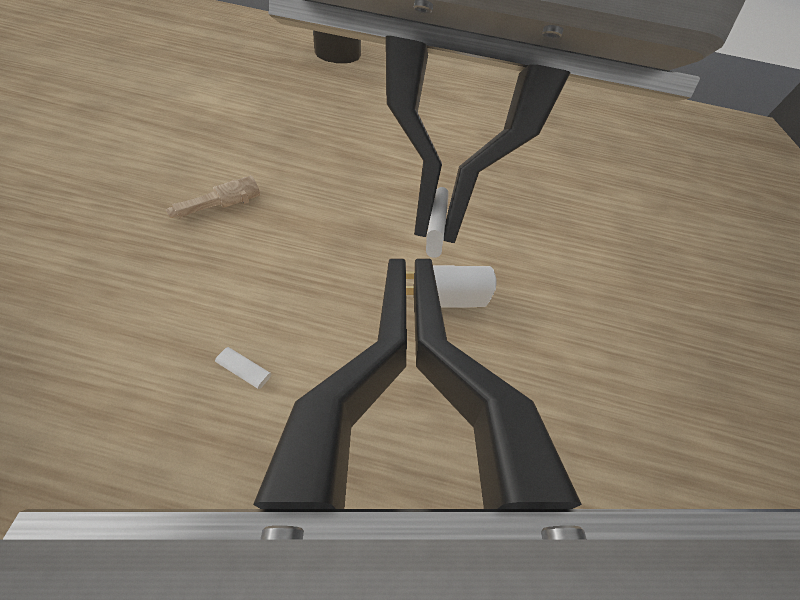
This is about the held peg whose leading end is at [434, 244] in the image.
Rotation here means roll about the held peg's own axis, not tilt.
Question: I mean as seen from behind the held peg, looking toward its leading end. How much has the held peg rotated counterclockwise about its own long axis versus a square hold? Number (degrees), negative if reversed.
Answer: -9
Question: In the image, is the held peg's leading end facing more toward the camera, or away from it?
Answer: Toward
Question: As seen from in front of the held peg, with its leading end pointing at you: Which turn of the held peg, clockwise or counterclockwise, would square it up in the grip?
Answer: Clockwise
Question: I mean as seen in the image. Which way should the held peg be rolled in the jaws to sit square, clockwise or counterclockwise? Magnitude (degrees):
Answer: 9° clockwise
